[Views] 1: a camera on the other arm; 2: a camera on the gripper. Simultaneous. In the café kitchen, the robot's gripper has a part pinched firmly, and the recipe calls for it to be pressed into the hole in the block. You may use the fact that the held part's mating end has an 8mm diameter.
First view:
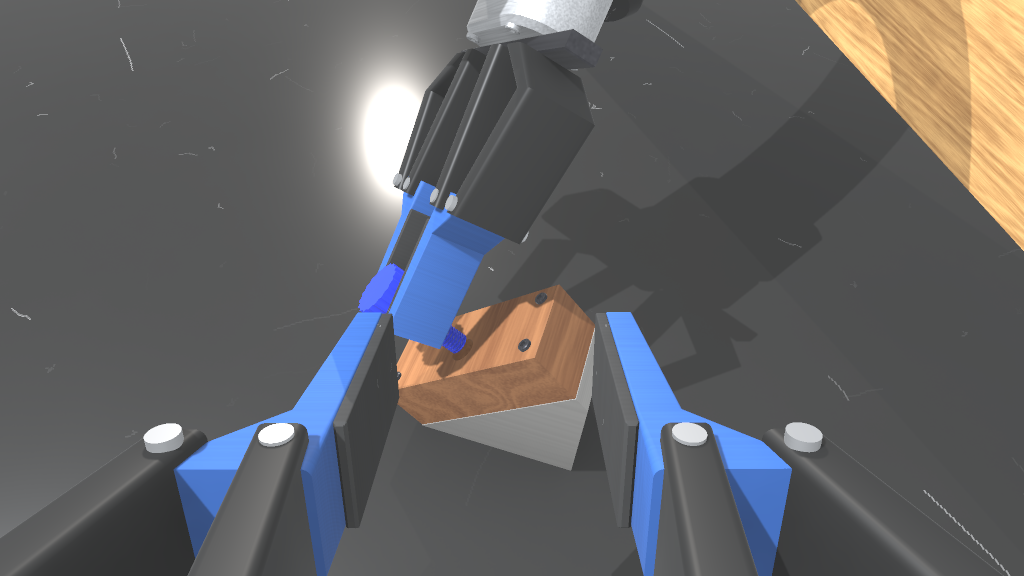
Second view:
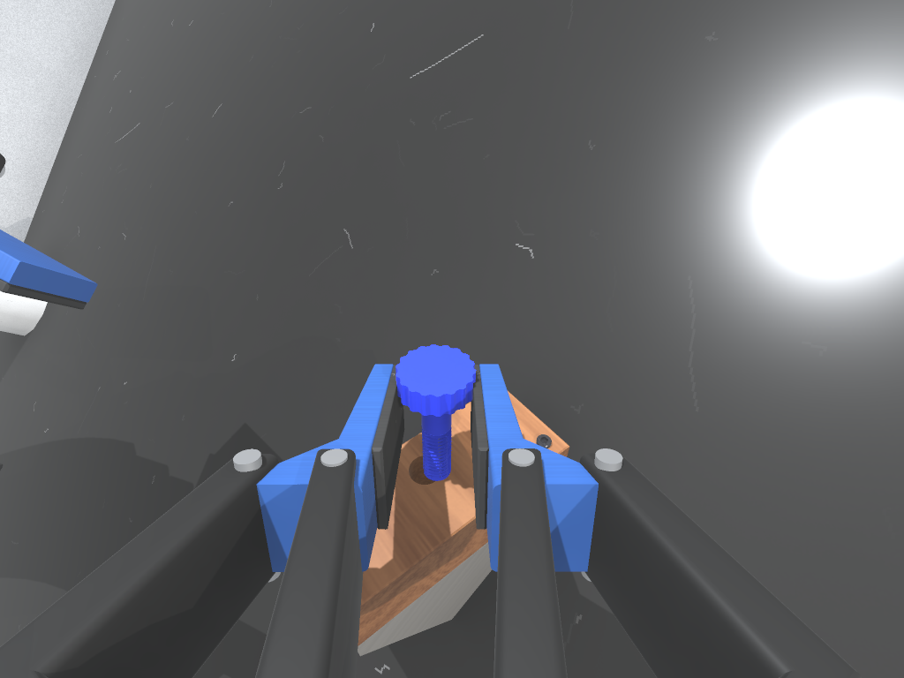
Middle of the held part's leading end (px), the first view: (459, 344)
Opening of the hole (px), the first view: (462, 349)
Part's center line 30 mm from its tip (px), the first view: (394, 299)
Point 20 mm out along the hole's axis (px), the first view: (425, 314)
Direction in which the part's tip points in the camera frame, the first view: [0.69, 0.55, 0.46]
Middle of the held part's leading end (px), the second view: (437, 470)
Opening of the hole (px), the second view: (425, 469)
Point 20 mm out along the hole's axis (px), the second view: (422, 428)
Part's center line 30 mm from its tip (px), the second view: (436, 392)
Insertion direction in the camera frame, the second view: [0.00, 0.72, 0.70]
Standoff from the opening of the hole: 0.6 mm
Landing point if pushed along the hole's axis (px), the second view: (437, 471)
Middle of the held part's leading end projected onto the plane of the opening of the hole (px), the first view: (460, 345)
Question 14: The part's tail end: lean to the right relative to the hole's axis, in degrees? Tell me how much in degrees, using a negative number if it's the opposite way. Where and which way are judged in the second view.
1
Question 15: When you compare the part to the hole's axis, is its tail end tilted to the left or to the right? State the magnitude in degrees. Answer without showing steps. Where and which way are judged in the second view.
Right, 1 degree
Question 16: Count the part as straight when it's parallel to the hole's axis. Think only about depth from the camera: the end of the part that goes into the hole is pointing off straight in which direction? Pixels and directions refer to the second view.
Toward the camera
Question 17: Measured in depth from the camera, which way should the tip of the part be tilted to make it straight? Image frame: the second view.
Away from the camera
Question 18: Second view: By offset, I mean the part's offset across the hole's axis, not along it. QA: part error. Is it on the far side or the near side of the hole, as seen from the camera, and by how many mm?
Near side, 0.8 mm
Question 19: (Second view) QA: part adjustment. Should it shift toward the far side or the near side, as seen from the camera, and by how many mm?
Far side, 0.8 mm
